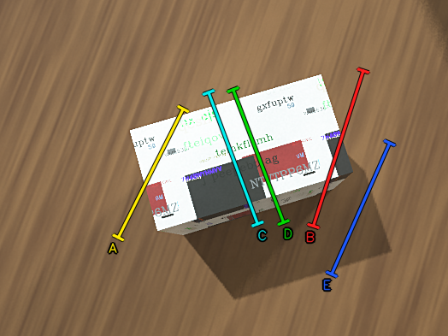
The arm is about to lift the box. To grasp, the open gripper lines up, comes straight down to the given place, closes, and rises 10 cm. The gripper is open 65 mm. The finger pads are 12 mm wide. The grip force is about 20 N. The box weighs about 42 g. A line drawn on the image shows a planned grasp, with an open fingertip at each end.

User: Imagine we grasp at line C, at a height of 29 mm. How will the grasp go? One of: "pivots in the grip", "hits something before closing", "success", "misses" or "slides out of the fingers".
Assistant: success
